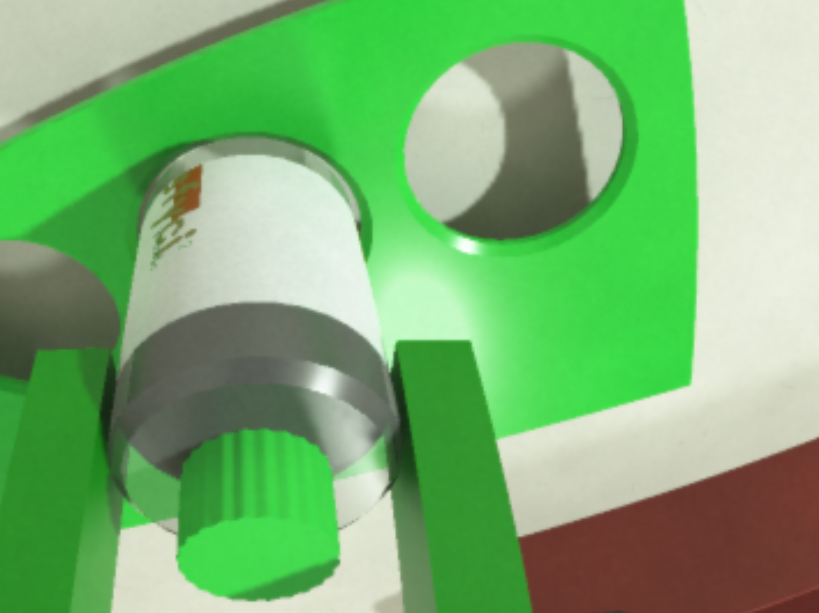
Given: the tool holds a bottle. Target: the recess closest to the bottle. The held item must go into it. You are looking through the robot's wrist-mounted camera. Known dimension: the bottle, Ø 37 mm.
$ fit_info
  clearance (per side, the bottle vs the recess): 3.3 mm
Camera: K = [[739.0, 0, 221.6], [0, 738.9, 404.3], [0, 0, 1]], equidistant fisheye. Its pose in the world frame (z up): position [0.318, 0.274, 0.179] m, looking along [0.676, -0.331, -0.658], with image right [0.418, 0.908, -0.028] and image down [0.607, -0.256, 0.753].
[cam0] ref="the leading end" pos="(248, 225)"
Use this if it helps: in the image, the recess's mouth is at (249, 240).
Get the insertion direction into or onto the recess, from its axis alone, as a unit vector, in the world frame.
[0.00, 0.00, -1.00]

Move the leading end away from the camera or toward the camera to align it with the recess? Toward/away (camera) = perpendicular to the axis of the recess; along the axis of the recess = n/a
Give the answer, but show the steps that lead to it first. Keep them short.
Leading end at (248, 225), recess at (249, 240)
Gap along the axis ≈ 6.7 mm
Pushed straight in, it lands at (248, 204)
Its miss has a component of 36.3 px toward the camera
Scale that way ≈ 4.33 px/mm
Offset = 36.3 / 4.33 = 8.4 mm
Answer: away

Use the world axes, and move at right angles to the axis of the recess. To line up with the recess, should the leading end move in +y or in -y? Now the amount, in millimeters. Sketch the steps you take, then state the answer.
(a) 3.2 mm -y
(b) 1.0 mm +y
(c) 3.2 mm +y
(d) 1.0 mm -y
Move right ≈ 0.2 mm, along [0.40, 0.92, 0.00]
Move away from the camera ≈ 8.4 mm, along [0.92, -0.40, 0.00]
y: 0.2 × 0.92 + 8.4 × -0.4 = -3.2 mm
Answer: a

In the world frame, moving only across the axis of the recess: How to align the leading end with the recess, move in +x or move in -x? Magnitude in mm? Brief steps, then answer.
Move right ≈ 0.2 mm, along [0.40, 0.92, 0.00]
Move away from the camera ≈ 8.4 mm, along [0.92, -0.40, 0.00]
x: 0.2 × 0.4 + 8.4 × 0.92 = 7.8 mm
Answer: 7.8 mm +x

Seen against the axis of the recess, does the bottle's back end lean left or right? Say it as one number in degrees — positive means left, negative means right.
-1

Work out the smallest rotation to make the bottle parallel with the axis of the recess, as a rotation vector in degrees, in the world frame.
[2, 2, 0]

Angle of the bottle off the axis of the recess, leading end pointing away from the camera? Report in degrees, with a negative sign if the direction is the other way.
2

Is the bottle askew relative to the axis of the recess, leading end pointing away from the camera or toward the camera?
away
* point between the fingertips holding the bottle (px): (254, 379)
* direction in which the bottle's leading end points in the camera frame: [0.01, -0.73, 0.69]
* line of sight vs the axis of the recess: 36 deg
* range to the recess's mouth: 14.3 cm
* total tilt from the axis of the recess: 2 deg
